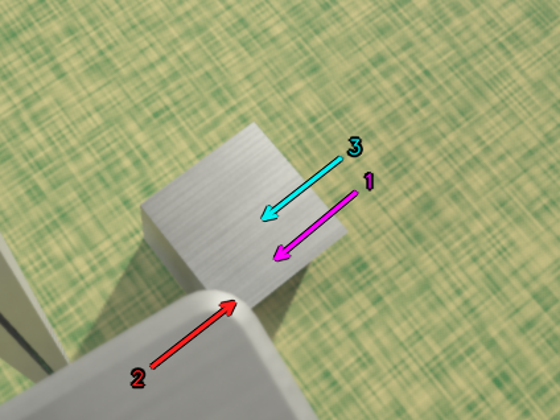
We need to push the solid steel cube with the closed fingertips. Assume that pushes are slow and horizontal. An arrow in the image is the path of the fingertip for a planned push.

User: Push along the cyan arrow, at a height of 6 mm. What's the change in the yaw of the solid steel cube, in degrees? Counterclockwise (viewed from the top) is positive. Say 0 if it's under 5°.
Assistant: 0
